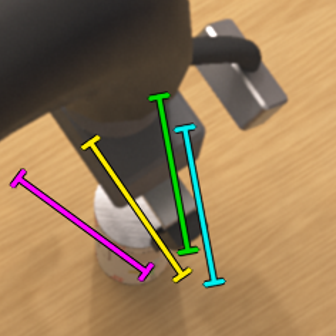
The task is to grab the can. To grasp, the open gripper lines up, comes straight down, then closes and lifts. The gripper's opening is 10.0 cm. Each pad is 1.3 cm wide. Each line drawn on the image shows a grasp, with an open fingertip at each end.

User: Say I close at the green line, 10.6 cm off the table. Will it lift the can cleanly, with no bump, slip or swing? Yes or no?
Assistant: No
